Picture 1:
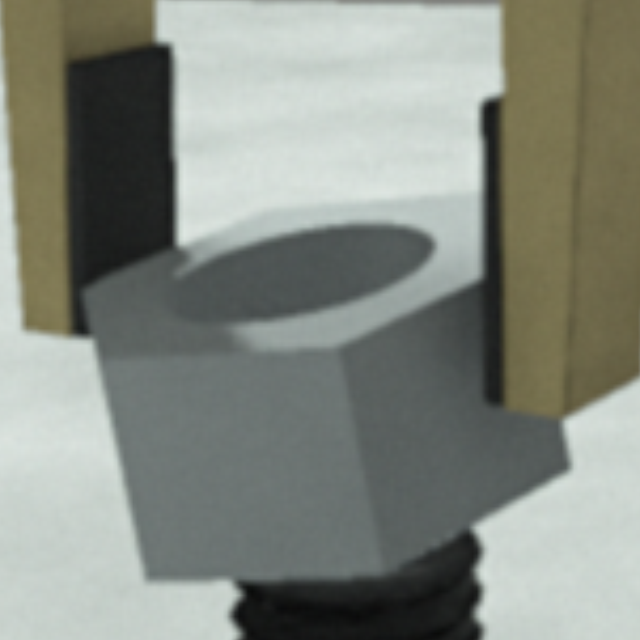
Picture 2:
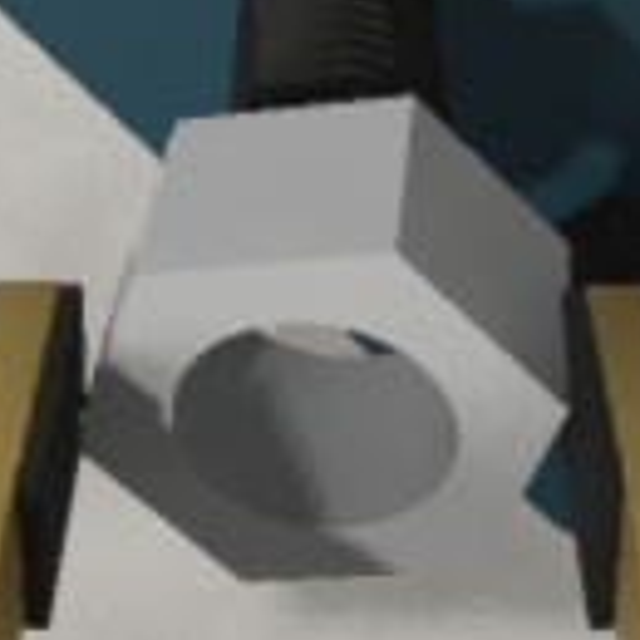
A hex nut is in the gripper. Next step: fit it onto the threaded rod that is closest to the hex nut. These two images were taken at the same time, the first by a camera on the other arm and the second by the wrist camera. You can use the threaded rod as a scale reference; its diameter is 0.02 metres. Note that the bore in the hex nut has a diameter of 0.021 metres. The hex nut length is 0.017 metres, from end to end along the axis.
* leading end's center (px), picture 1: [342, 482]
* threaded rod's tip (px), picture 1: [356, 537]
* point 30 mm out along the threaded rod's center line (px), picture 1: [353, 151]
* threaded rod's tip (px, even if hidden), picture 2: [339, 210]
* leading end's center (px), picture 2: [339, 262]
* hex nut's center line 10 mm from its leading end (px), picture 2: [325, 356]
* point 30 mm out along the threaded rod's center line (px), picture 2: [344, 458]
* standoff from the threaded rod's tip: 4.8 mm
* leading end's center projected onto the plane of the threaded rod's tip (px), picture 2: [338, 228]
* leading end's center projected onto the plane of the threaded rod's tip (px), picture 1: [342, 544]

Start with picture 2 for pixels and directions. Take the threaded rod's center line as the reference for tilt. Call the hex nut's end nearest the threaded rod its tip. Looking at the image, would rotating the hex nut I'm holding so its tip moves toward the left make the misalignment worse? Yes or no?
No

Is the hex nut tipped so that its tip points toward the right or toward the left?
Its tip points toward the right.

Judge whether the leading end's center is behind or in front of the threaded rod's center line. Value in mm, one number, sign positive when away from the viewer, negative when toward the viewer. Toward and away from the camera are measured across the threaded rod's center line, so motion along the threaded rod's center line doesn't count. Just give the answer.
1.8

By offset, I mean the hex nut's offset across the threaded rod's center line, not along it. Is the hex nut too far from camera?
Yes

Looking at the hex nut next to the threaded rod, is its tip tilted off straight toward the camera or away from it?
Its tip is tilted off toward the camera.

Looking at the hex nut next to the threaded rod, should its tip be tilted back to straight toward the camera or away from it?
Its tip should be tilted back away from the camera.

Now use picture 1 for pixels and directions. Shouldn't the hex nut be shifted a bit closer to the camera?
No

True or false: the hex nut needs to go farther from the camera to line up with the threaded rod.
True
